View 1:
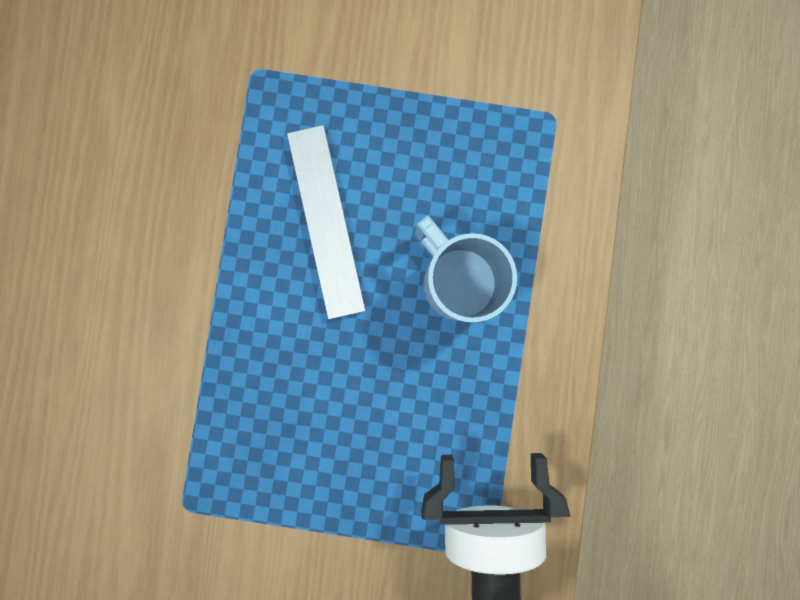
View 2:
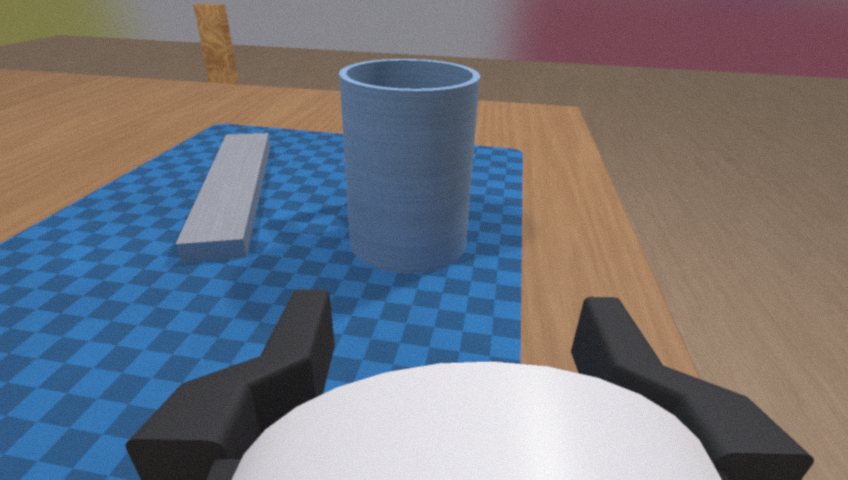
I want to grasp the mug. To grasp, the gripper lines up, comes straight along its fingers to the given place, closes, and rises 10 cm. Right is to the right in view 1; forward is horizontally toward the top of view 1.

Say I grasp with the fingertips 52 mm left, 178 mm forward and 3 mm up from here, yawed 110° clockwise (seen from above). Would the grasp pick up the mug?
Yes.
